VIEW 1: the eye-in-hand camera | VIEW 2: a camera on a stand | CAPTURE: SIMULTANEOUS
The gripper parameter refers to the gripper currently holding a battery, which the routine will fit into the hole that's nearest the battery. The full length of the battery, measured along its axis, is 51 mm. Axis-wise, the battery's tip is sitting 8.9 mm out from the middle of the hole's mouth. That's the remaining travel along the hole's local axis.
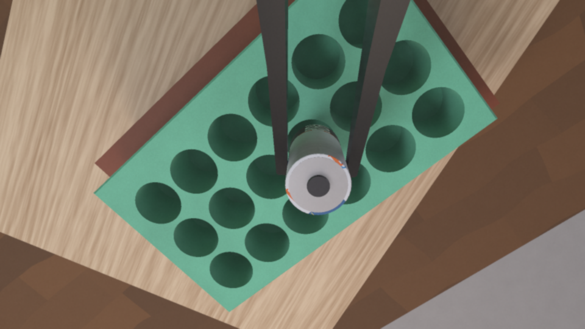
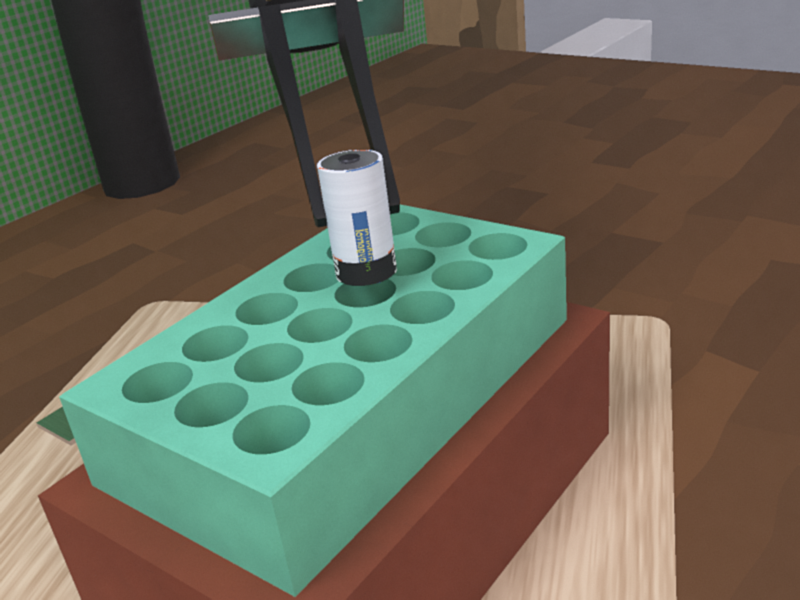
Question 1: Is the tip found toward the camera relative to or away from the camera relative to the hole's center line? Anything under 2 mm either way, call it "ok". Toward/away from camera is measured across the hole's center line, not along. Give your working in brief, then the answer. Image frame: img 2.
Img 2: tip at (366, 272), hole at (365, 291)
Img 1: tip at (315, 149), hole at (311, 143)
Let g be the gap along the axis, d the offset away from img 2's camera, and s the offset to the right in img 2
s ≈ 1.7 mm
In img 2 it looks 7.9 mm out along the axis: 0.88 g + 0.48 d = 7.9
In img 1 it looks 2.9 mm out along the axis: 0.31 g - 0.94 d + 0.17 s = 2.9
Solving: g = 8.9 mm, d = 0.2 mm
Answer: ok

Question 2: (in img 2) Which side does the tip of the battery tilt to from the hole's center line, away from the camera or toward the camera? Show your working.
If it were straight, the battery would be seen about 63° from end-on
It's seen about 65° from end-on
Its rear end leans 65 - 63 = 2° away from the camera, so its tip points toward the camera
Answer: Toward
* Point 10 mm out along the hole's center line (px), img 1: (311, 149)
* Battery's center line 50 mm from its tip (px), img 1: (318, 185)
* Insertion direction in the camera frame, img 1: [0.03, -0.36, 0.93]
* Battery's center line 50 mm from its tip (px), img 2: (349, 160)
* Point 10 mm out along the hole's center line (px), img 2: (362, 270)
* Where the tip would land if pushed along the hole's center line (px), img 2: (369, 290)
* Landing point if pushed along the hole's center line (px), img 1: (314, 143)

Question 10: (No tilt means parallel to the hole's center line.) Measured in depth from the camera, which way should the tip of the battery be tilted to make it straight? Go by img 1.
Toward the camera

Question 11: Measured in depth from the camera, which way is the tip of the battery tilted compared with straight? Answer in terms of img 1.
Away from the camera
